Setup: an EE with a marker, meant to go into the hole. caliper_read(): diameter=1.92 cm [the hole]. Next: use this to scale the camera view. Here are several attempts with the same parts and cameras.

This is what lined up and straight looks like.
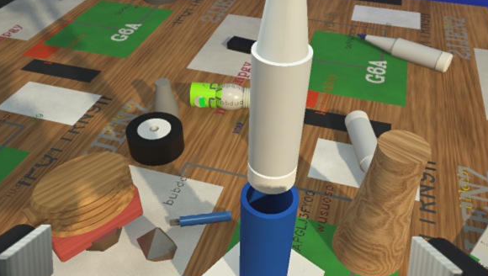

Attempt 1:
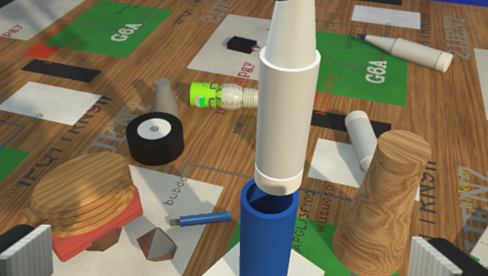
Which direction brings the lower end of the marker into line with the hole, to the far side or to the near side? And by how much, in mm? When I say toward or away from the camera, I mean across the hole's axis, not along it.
Near side, 1.7 mm

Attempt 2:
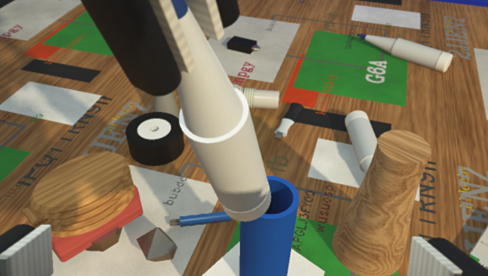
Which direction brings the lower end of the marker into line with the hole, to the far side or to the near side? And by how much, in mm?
Far side, 11.7 mm

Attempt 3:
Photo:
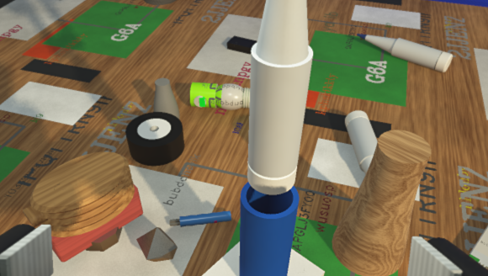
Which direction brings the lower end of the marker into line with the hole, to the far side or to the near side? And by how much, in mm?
Far side, 0.1 mm

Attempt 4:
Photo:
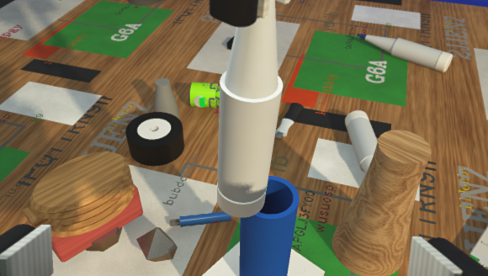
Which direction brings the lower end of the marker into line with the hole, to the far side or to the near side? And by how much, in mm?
Far side, 7.2 mm

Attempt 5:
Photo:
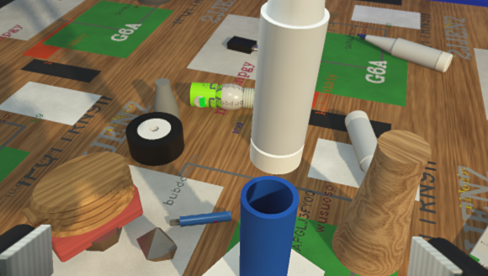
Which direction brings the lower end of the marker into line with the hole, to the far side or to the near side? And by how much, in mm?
Far side, 3.2 mm

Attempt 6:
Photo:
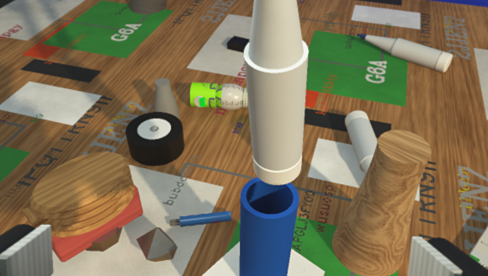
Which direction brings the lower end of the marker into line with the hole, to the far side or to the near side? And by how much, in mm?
Near side, 3.3 mm

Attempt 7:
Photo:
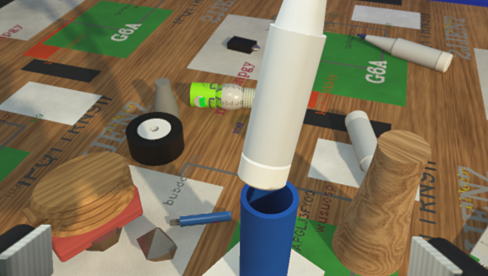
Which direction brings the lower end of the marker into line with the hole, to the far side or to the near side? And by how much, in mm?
Far side, 5.4 mm
